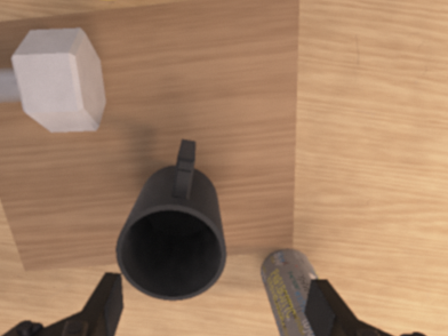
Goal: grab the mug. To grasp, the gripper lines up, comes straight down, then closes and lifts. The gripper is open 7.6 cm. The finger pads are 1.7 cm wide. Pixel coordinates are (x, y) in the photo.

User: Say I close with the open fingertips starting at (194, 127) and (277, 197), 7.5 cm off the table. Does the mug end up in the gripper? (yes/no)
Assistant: no
